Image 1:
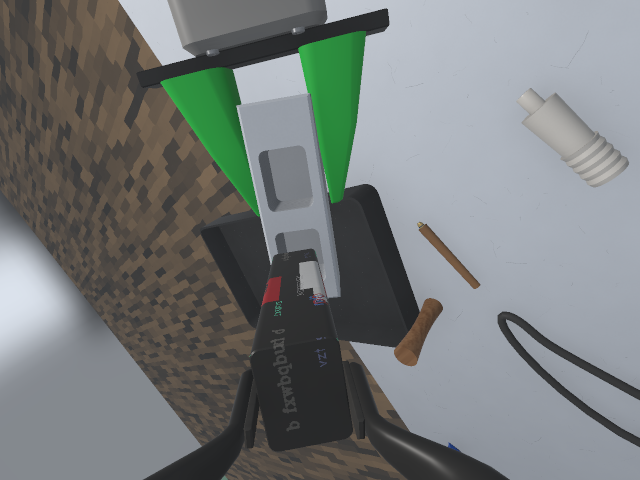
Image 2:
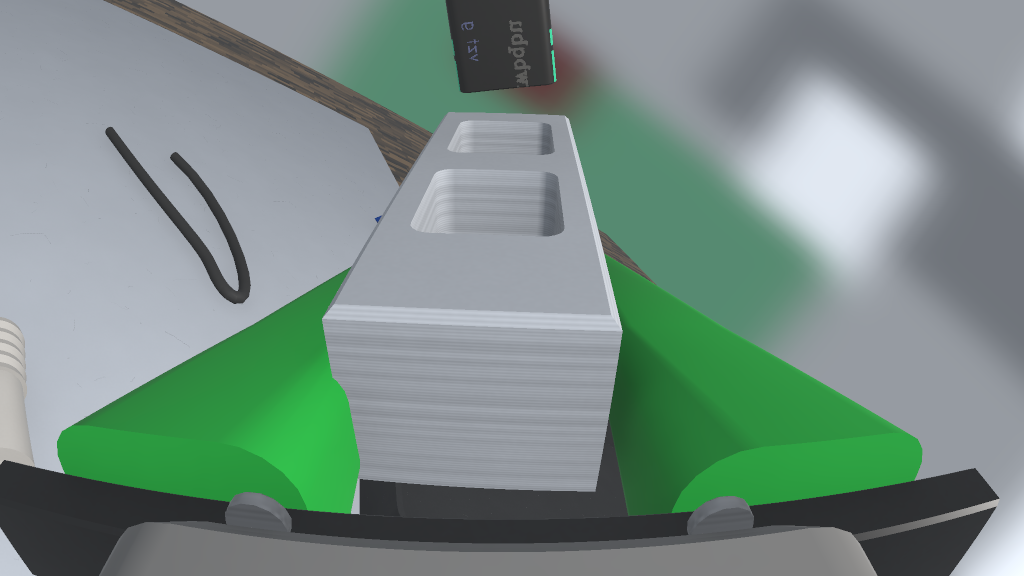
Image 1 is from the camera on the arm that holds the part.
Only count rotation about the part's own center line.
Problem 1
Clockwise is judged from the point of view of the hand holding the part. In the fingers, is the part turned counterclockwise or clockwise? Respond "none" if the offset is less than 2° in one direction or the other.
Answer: counterclockwise
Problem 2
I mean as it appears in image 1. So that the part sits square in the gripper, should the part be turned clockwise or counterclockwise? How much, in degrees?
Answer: 7° clockwise
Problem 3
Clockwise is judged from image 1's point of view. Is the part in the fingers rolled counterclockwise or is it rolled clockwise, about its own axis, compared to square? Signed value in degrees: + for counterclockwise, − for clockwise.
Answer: 7
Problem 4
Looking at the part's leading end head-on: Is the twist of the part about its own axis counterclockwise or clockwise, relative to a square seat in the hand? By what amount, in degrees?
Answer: 7° clockwise
